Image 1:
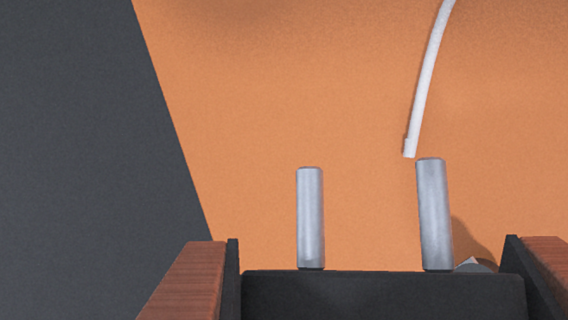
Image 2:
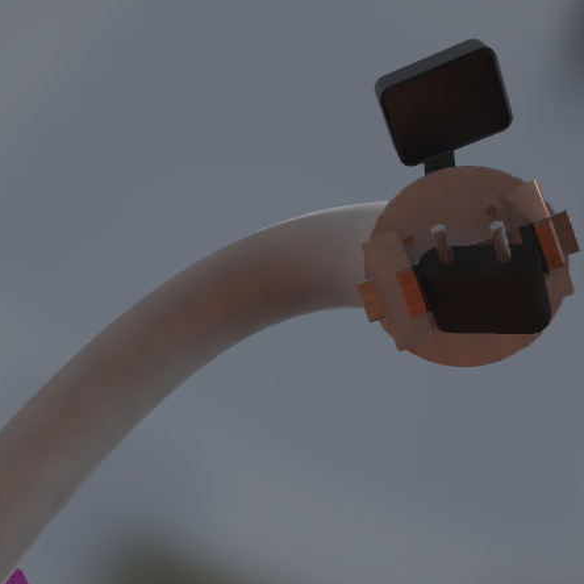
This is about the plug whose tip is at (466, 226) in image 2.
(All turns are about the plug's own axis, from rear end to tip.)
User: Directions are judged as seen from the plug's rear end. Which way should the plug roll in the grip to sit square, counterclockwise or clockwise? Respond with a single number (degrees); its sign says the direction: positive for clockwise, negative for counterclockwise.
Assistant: 27

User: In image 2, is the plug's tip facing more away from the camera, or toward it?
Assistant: toward

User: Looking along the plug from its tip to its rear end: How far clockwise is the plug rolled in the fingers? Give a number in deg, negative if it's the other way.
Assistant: 27
